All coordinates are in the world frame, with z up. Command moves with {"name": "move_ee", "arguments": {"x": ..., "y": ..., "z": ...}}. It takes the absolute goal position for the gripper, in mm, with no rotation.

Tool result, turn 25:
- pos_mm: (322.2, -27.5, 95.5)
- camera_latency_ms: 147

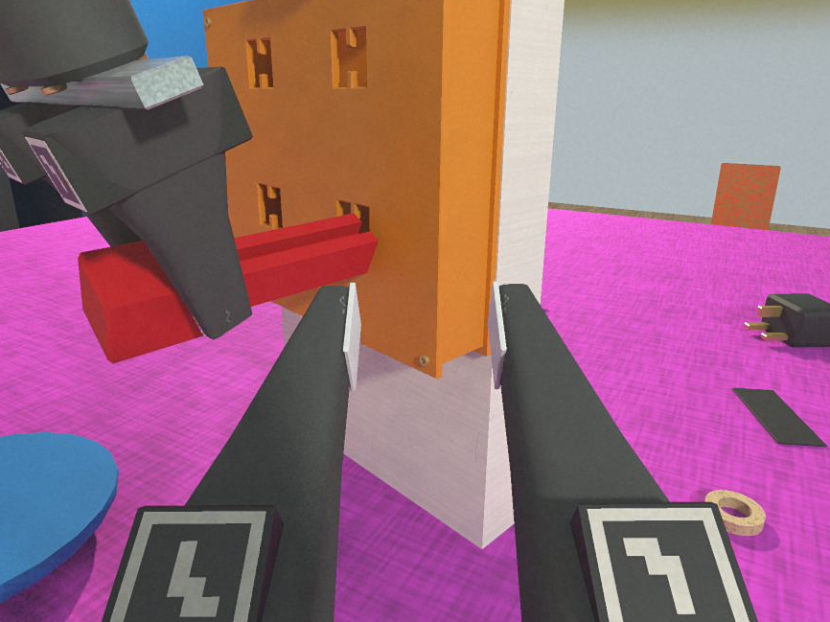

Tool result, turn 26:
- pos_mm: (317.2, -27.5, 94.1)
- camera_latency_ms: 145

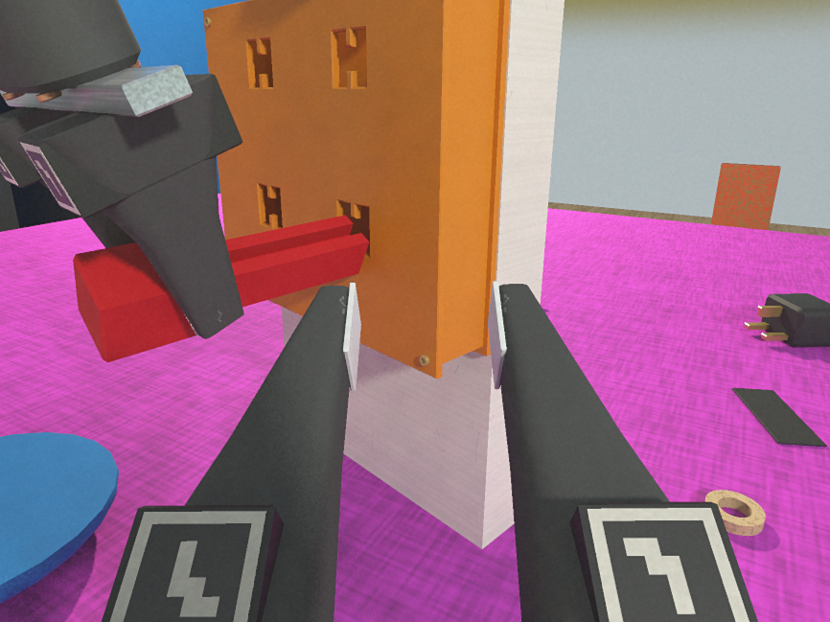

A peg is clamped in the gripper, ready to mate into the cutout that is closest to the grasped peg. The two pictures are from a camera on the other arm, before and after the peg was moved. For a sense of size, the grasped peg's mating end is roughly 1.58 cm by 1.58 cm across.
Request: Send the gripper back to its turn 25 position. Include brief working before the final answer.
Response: Now at (317.2, -27.5, 94.1)
Move by (5.0, 0.0, 1.4)
x: 317.2 + 5.0 = 322.2
y: -27.5 + 0.0 = -27.5
z: 94.1 + 1.4 = 95.5
Answer: {"name": "move_ee", "arguments": {"x": 322.2, "y": -27.5, "z": 95.5}}
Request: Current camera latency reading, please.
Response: 145 ms
